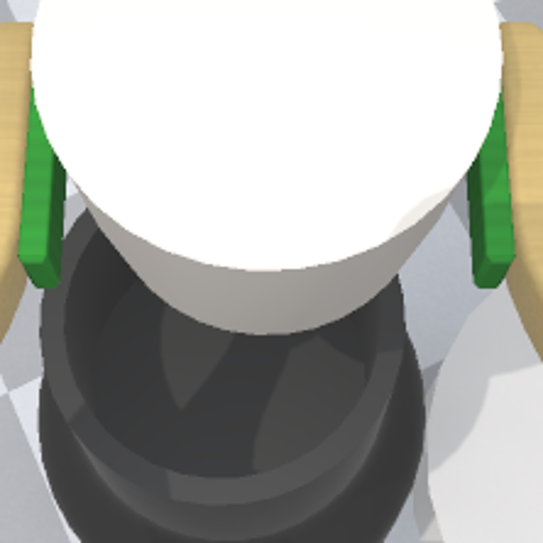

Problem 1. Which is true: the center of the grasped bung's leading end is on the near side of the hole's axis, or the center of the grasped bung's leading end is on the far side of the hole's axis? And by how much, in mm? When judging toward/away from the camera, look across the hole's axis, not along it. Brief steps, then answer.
Lower end at (266, 175), hole at (222, 315)
Gap along the axis ≈ 26.8 mm
Pushed straight in, it lands at (266, 263)
Its miss has a component of 49.6 px to the far side
Scale that way ≈ 8.79 px/mm
Offset = 49.6 / 8.79 = 5.6 mm
=> 5.6 mm to the far side
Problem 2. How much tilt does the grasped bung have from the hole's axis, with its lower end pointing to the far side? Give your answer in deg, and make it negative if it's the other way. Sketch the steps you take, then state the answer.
Lower end at (266, 175)
20 mm back along its center line: (266, 85)
If it were straight, that would be at (266, 85)
The difference has a component of 0.0 px to the near side
At about 11.19 px/mm, that's 0.0 / 11.19 = 0.0 mm
Its tail end leans asin(0.0 / 20) = 0° that way
=> 0
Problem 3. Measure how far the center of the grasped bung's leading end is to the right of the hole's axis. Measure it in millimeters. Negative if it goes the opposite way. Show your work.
Lower end at (266, 175), hole at (222, 315)
Gap along the axis ≈ 26.8 mm
Pushed straight in, it lands at (266, 263)
Its miss has a component of 46.4 px right
Scale that way ≈ 9.07 px/mm
Offset = 46.4 / 9.07 = 5.1 mm
=> +5.1
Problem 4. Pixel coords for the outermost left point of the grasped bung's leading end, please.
(104, 183)
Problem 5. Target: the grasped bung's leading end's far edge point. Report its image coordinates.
(258, 31)
